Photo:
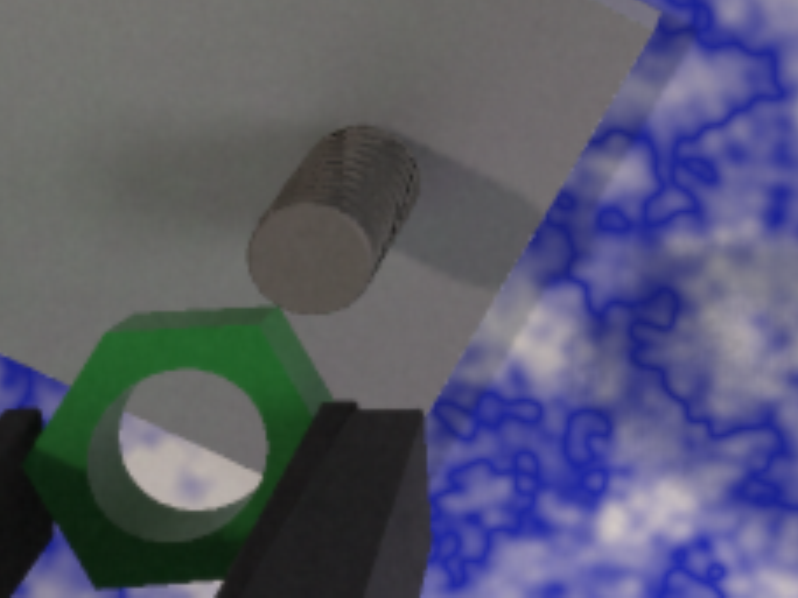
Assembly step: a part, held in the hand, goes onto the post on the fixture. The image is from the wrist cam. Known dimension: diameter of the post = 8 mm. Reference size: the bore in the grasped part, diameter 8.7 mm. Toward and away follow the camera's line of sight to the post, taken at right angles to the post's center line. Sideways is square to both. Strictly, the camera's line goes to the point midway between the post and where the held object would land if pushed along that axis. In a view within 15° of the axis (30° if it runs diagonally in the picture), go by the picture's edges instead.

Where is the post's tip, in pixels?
(309, 261)

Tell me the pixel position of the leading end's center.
(204, 428)

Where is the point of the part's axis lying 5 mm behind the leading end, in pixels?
(185, 447)

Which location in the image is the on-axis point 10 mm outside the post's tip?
(257, 341)

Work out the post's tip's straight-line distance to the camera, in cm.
14.3 cm

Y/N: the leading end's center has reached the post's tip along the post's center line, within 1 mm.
no

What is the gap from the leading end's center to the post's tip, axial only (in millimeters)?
17.0

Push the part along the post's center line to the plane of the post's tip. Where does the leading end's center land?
(299, 280)

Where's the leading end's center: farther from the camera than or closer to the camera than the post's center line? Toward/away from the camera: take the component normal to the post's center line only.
farther

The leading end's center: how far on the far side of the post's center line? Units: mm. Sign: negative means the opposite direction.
+1.4

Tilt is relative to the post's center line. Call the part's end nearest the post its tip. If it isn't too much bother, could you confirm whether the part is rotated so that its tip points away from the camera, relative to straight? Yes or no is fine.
Yes

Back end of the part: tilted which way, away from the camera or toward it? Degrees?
Toward the camera, 21°
